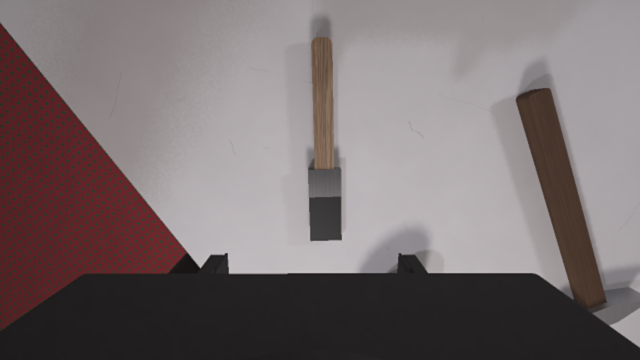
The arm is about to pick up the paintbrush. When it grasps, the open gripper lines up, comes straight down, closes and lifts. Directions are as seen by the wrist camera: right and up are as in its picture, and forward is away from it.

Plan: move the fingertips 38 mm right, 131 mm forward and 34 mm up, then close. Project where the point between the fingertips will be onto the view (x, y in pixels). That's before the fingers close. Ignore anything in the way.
(356, 193)

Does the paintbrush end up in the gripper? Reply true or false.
false

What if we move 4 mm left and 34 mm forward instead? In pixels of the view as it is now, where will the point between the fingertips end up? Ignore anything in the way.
(308, 254)
